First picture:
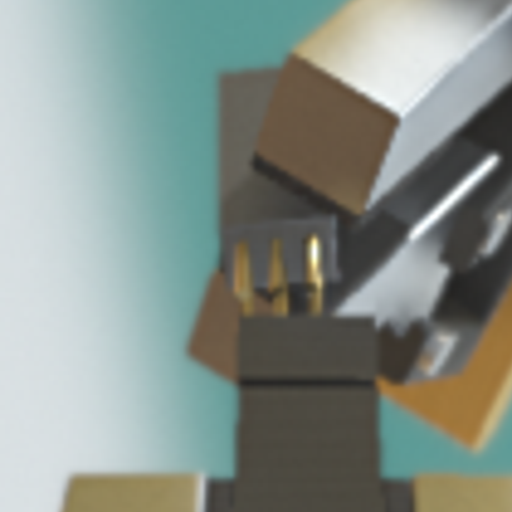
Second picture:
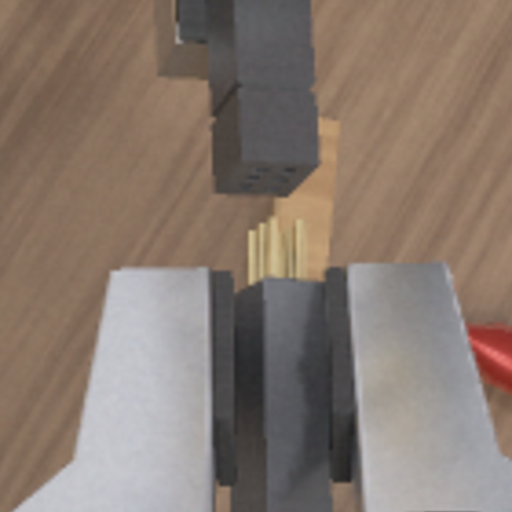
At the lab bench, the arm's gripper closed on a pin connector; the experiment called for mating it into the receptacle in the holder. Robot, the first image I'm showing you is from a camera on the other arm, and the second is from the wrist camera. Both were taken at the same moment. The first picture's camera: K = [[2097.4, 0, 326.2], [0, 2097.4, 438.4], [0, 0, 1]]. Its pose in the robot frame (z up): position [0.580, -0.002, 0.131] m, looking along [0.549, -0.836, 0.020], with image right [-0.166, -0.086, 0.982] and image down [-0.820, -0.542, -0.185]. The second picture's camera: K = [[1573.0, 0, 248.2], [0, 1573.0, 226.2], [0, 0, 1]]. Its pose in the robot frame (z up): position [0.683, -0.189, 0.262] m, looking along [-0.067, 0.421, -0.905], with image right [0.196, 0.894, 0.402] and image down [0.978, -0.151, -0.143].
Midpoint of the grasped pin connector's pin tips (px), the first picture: (280, 304)
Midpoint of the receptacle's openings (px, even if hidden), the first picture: (306, 352)
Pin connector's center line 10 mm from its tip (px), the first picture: (277, 223)
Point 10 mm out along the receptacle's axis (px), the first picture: (305, 264)
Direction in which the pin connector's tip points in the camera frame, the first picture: [0.04, 0.68, -0.74]
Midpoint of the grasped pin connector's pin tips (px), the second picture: (275, 226)
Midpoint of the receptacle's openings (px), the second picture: (266, 179)
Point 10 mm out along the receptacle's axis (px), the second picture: (271, 285)
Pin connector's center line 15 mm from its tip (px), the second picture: (278, 388)
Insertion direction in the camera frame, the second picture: [-0.05, -0.96, 0.28]
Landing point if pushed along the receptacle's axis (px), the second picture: (273, 186)
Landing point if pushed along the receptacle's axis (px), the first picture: (280, 339)
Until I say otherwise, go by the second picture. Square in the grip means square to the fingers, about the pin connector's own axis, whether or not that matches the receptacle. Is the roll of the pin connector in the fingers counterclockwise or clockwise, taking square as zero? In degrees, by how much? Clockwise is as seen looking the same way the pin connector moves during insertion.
23° clockwise
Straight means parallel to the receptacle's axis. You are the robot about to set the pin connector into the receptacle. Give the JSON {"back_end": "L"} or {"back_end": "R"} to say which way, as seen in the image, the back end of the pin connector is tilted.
{"back_end": "L"}
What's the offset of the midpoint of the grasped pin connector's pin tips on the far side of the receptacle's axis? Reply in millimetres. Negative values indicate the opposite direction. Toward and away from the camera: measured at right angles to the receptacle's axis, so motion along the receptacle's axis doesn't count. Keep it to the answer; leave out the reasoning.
2
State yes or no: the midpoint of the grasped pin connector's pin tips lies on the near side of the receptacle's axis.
No
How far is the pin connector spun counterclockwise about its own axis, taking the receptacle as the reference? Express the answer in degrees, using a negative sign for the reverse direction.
-6
